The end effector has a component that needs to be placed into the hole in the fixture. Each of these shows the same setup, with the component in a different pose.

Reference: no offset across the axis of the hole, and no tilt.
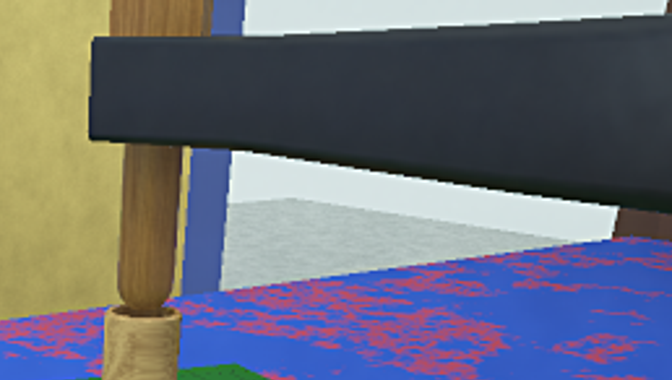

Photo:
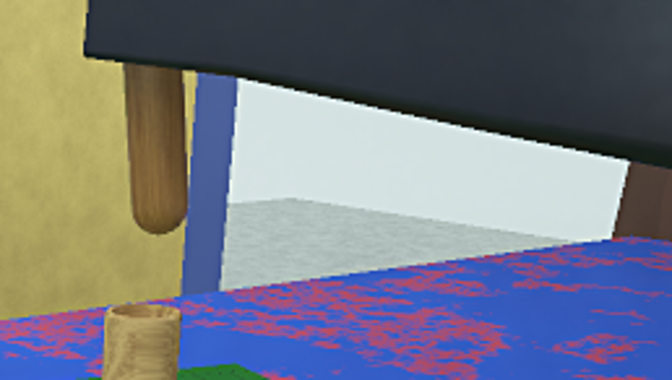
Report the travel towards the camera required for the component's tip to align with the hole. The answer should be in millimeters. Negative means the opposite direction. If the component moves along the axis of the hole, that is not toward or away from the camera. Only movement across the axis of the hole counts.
4.0

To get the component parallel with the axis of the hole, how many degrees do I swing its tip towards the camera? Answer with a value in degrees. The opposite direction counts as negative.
-1

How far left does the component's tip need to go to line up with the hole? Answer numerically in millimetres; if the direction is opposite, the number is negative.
2.2

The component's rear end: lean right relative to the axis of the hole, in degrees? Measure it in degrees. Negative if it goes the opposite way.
-7
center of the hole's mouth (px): (143, 311)
